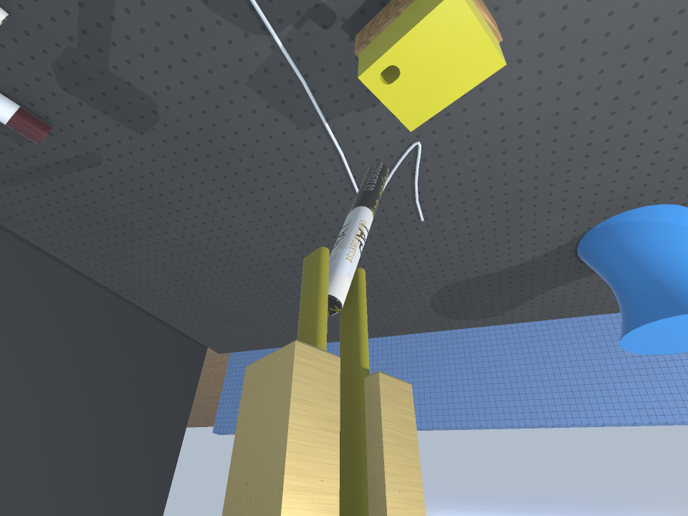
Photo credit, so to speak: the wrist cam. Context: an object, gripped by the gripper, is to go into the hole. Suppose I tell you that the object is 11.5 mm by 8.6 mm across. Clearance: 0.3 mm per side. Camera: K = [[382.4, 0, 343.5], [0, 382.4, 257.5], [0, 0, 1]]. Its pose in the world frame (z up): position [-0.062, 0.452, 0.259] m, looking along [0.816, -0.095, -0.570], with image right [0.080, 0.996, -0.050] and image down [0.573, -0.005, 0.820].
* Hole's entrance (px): (389, 75)
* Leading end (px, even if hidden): (377, 172)
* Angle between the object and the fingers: 18 degrees
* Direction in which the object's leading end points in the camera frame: [0.25, -0.64, 0.72]
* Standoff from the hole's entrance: 72.8 mm
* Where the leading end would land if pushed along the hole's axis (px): (377, 85)
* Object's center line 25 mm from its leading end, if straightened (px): (377, 211)
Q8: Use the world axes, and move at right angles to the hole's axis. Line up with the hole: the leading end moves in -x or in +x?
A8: -x
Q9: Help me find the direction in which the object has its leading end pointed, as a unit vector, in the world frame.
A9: [0.24, 0.19, -0.95]
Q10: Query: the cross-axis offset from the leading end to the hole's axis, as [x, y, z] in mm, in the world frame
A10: [-5.9, 6.9, 0.0]
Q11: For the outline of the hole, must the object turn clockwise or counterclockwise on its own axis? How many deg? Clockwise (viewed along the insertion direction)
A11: 2 degrees clockwise
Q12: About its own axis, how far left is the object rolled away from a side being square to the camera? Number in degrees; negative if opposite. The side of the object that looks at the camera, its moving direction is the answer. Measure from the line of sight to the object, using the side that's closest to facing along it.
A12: -29
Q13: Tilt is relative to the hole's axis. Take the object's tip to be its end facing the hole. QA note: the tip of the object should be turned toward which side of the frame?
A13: Left
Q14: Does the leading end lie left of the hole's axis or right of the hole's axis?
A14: Left
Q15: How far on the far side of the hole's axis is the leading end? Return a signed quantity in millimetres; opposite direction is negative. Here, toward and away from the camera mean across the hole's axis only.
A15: 5.8
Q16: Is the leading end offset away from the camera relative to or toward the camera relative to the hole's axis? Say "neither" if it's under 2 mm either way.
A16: Away
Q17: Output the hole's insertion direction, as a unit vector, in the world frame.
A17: [0.00, 0.00, -1.00]
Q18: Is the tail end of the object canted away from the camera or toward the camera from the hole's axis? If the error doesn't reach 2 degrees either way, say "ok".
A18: Toward
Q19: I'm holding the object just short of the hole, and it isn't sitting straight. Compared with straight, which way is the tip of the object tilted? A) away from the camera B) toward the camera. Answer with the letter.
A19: A
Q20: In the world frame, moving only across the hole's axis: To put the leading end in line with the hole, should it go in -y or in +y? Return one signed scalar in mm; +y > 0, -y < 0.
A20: 6.9
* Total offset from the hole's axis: 9.1 mm
